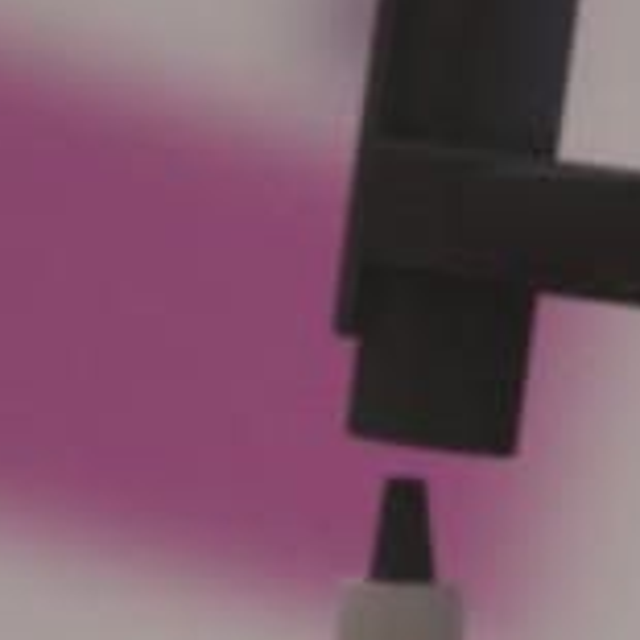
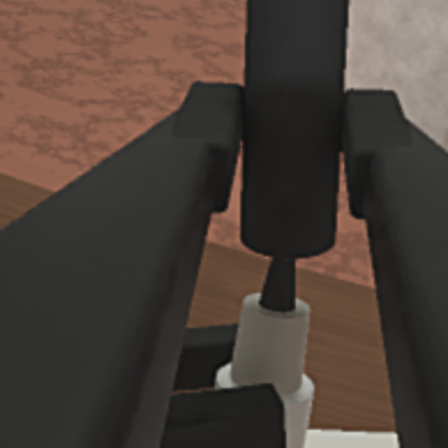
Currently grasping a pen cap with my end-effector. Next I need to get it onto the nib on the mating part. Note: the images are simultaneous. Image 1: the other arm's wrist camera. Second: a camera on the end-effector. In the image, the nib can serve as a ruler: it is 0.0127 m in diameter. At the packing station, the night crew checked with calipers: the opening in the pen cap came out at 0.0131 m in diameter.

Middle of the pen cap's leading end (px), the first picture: [430, 445]
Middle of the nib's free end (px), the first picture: [405, 478]
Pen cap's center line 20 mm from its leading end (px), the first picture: [460, 227]
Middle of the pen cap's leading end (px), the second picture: [287, 239]
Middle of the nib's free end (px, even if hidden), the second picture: [284, 253]
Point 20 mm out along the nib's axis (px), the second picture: [301, 137]
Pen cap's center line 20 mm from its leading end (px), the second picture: [292, 124]
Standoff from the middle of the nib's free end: 3.1 mm
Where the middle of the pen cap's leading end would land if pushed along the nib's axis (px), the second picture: [285, 257]
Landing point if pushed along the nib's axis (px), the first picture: [429, 478]

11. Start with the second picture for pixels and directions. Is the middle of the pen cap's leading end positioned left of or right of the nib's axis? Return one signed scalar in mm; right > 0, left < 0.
0.2

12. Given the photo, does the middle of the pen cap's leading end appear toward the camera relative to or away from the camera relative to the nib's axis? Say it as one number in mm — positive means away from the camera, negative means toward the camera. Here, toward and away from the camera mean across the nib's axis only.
-2.2

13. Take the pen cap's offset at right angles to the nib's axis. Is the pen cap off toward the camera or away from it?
toward

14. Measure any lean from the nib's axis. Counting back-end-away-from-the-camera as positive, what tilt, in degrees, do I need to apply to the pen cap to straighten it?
7 degrees

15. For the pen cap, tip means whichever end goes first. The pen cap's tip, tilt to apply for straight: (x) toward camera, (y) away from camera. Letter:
x

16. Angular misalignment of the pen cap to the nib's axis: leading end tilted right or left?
Right

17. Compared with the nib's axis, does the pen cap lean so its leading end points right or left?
Right
